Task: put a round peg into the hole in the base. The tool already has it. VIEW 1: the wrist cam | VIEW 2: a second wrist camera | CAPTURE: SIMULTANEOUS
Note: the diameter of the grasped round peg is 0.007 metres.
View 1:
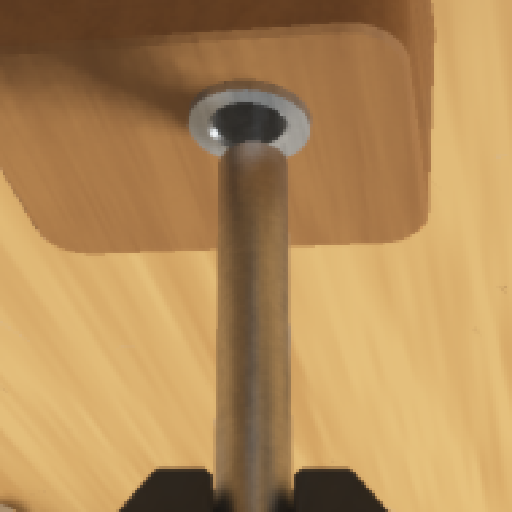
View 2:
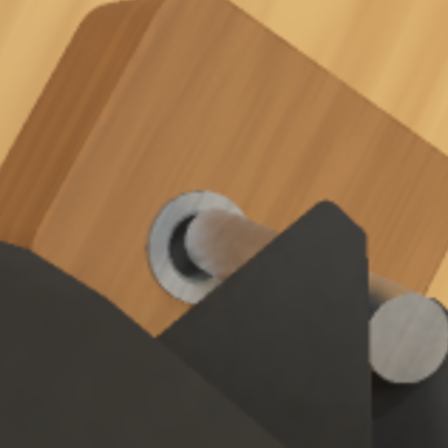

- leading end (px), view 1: (253, 166)
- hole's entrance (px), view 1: (248, 127)
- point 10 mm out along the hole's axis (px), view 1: (242, 213)
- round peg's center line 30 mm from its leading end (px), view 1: (253, 415)
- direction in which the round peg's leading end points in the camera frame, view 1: [0.00, -0.88, 0.47]
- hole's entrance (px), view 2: (202, 247)
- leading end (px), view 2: (217, 240)
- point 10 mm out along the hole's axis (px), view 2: (241, 254)
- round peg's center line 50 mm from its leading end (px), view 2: (392, 330)
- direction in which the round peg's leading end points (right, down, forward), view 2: [-0.36, -0.19, 0.91]
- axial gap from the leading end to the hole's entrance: 3.9 mm
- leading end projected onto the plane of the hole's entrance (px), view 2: (202, 237)
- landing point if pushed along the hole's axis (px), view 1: (255, 133)
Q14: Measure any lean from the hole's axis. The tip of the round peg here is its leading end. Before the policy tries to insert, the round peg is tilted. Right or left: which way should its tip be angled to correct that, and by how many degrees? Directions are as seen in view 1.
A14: Right, 3 degrees
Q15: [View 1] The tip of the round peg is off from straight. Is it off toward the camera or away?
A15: away
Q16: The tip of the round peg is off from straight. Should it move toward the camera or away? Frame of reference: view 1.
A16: toward
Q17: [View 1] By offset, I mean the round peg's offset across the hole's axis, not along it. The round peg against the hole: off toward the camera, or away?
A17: away
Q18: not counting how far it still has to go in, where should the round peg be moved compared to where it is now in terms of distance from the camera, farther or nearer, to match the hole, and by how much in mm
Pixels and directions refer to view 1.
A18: nearer, 0.8 mm
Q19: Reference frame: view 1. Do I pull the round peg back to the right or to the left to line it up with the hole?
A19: left
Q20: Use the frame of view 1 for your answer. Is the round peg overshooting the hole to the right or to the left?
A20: right
